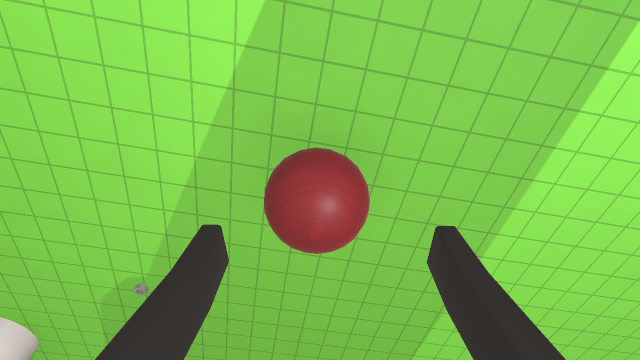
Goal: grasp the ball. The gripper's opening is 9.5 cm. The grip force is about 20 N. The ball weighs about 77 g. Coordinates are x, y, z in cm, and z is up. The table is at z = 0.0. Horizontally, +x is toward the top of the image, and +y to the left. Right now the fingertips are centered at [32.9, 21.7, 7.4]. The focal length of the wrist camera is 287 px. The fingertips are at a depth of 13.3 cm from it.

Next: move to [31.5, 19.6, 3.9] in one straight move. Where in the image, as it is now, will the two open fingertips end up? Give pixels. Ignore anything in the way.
[281, 221] and [442, 222]

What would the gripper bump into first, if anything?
The ball

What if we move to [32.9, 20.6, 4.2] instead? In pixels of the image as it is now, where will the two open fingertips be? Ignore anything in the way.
[263, 204] and [432, 205]

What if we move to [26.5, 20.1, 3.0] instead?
[282, 269] and [416, 270]
